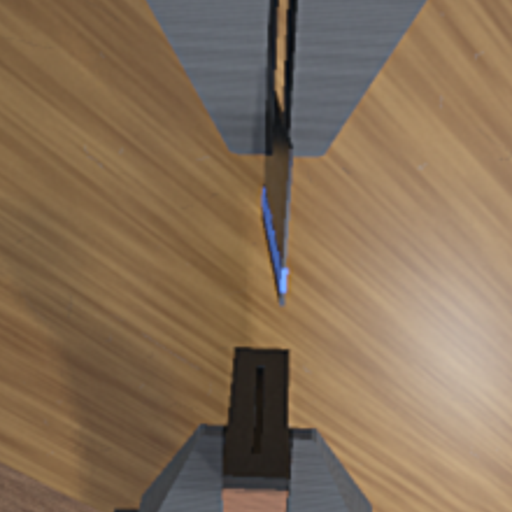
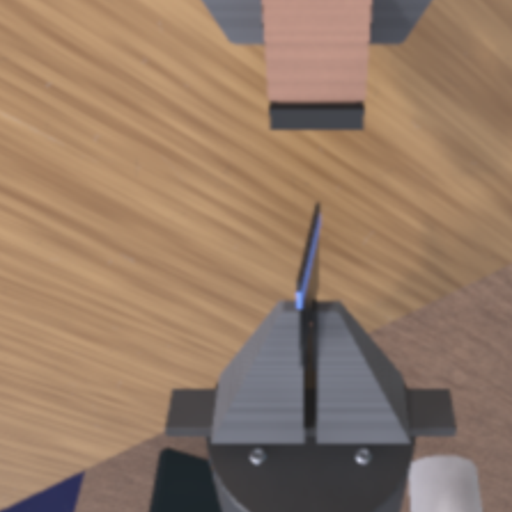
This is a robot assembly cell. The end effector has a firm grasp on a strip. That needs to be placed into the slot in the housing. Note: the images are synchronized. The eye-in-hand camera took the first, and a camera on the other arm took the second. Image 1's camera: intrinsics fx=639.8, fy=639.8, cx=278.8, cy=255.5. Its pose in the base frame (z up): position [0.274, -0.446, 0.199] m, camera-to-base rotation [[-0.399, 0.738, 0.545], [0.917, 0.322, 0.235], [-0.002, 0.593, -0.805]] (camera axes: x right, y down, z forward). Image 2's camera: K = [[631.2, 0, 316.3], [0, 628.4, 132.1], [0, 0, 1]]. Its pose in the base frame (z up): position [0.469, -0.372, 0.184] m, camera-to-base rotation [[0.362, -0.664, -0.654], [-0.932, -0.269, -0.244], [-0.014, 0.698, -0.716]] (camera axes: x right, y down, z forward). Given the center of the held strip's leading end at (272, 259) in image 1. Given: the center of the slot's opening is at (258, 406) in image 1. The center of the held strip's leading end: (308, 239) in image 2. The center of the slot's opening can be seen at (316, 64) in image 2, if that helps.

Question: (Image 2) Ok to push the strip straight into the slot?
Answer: No. Tilt the strip's tail end 2° away from the camera, pivoting on its leading end. Roll it 10° clockwise, as seen from its tail end. Move the strip 2.0 mm right. Then slide it straight in.
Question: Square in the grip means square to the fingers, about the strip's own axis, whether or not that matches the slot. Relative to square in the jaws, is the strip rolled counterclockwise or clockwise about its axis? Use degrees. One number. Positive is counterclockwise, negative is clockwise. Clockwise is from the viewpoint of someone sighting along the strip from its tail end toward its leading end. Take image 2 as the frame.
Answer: 10
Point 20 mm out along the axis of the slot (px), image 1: (260, 357)
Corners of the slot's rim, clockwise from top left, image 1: (257, 365), (264, 365), (260, 453), (252, 452)
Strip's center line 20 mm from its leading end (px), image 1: (275, 182)
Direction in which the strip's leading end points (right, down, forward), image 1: [-0.04, 0.73, 0.68]
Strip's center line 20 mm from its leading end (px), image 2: (309, 290)
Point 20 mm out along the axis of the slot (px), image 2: (316, 141)
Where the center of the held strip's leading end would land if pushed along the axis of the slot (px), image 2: (306, 65)
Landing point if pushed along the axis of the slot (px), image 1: (266, 407)
